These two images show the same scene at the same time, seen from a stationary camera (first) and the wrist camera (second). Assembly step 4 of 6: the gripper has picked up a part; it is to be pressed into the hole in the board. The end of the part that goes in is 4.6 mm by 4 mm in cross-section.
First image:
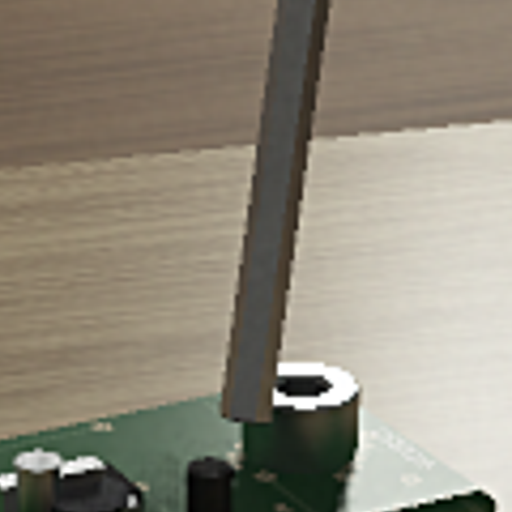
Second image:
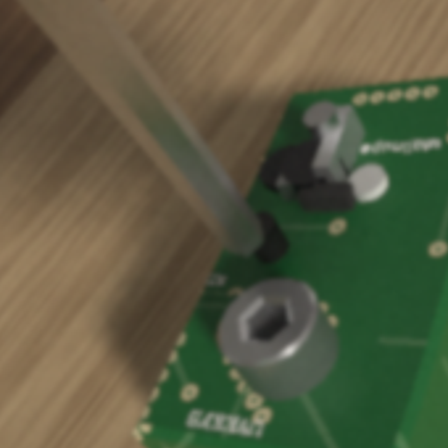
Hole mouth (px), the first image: [301, 384]
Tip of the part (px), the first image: [244, 421]
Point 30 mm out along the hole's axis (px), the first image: [313, 68]
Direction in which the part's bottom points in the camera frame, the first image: [-0.13, 0.98, 0.12]
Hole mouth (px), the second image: [265, 319]
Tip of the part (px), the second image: [244, 238]
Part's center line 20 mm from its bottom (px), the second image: [177, 149]
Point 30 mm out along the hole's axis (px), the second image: [106, 93]
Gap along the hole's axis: 0.8 mm
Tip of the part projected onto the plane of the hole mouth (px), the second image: [248, 242]
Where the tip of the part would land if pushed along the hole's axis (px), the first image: [243, 429]
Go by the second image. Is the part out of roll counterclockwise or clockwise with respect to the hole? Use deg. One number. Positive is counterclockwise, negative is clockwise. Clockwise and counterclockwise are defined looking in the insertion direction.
-7
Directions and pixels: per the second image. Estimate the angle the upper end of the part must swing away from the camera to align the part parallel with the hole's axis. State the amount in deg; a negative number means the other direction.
21
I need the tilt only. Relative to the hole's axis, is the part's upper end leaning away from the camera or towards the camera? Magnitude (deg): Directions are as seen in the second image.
21 degrees towards
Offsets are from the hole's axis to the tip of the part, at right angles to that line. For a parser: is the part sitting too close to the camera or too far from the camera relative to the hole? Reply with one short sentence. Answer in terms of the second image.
It is too far from the camera.
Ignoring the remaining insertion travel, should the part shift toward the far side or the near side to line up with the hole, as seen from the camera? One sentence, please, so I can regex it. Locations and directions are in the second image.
It should shift toward the near side.
